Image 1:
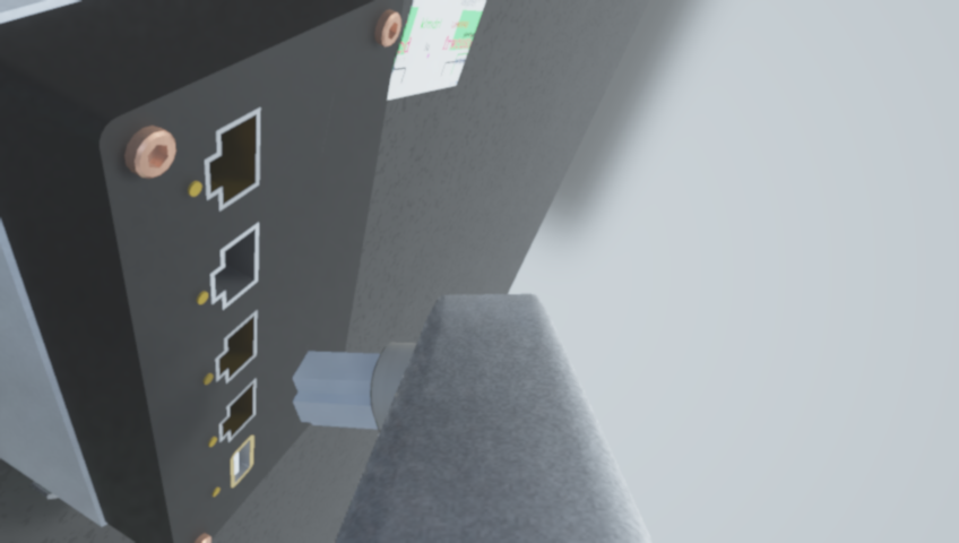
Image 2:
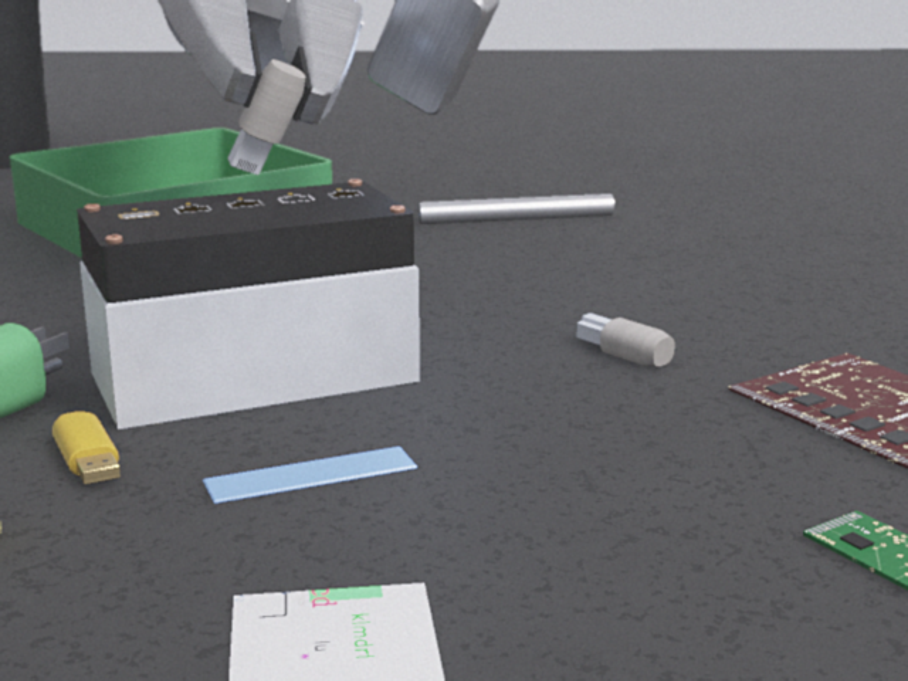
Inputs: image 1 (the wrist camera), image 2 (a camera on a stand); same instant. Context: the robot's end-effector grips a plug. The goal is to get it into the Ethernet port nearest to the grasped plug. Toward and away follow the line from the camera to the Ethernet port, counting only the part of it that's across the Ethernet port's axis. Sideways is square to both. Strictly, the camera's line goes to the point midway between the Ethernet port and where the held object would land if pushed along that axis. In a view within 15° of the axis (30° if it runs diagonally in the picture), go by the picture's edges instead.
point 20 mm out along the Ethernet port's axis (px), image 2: (242, 153)
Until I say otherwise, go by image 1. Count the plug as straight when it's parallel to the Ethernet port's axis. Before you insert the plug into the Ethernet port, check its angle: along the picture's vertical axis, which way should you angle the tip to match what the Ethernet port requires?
Up
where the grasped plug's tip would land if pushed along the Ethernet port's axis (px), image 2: (245, 204)
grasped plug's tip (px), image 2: (243, 166)
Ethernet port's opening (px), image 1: (241, 347)
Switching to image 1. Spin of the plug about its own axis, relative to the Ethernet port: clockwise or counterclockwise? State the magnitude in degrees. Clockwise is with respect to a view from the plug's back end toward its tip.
clockwise, 2°
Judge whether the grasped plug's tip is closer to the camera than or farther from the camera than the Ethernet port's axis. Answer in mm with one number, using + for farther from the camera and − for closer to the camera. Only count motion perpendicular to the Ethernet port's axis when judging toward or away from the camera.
0
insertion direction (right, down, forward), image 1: [-0.87, -0.46, 0.16]
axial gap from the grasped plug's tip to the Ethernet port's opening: 15 mm
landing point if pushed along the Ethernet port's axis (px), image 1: (240, 347)
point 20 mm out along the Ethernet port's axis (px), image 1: (333, 402)
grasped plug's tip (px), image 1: (309, 388)
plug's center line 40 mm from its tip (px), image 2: (285, 75)
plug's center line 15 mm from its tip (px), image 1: (388, 392)
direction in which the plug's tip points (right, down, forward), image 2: [-0.46, 0.81, 0.37]
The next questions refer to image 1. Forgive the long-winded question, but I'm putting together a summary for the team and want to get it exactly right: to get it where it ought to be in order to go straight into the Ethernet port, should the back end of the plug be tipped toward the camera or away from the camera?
Away
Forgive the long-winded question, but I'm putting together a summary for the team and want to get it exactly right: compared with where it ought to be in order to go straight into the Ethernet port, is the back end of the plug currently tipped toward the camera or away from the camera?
Toward
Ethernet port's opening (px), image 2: (245, 204)
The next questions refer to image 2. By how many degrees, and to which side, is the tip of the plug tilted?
26° to the left
